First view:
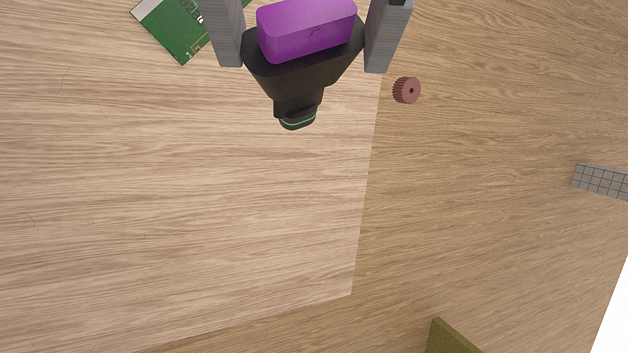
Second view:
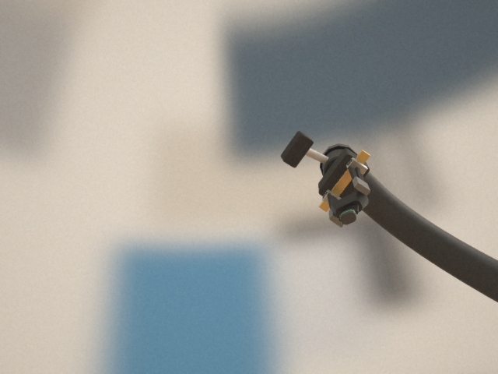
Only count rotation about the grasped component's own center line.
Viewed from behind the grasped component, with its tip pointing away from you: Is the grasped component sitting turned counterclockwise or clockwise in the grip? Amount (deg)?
Counterclockwise, 27°

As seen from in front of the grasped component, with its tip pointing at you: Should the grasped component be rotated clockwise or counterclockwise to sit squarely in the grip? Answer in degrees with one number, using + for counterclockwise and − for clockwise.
27

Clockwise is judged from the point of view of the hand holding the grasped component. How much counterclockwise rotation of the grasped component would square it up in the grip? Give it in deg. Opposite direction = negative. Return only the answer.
-27
